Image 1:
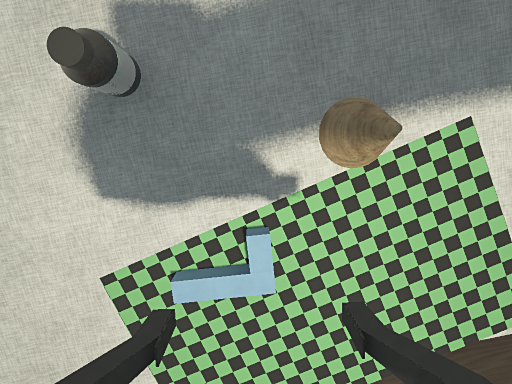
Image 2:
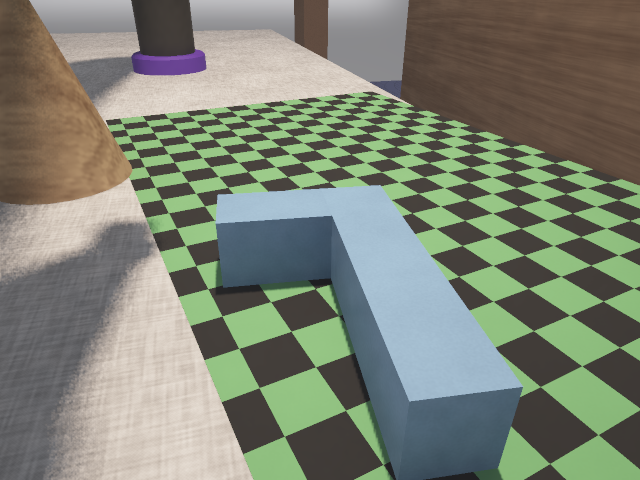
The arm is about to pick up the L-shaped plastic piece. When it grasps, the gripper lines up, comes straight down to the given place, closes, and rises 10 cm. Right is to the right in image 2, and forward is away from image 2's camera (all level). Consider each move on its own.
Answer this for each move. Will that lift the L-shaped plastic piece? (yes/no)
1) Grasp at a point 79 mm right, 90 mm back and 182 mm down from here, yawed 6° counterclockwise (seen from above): no
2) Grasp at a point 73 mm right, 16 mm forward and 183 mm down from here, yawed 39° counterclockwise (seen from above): no
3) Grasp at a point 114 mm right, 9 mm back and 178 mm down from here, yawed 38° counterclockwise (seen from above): no
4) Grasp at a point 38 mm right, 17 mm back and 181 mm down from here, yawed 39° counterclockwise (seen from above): no
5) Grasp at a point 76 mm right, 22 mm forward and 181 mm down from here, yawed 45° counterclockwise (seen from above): no
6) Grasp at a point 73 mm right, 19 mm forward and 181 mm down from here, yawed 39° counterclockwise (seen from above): no
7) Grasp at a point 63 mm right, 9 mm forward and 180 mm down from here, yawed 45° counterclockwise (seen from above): no
